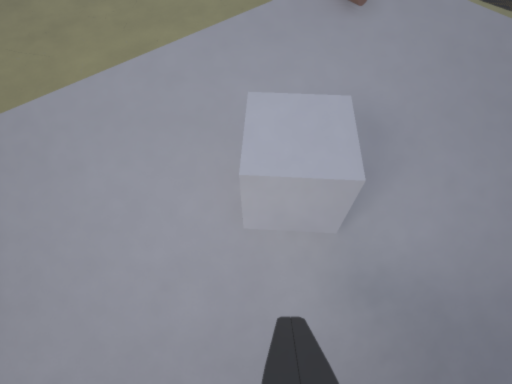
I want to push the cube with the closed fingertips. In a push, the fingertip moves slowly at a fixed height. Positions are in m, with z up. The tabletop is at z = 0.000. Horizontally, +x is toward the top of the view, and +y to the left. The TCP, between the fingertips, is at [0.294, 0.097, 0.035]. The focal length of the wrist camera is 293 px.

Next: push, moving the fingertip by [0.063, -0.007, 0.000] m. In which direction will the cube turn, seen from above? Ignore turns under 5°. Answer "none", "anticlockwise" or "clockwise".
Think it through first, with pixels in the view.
The push goes from [289, 324] to [298, 161].
In the view, it goes mostly up.
The center of mass is at [294, 165]. Projected to the push's height, it's at [297, 148].
The push's line passes through the center of mass.
Pushing up, through the center of mass, slides it with almost no turn.
Answer: none
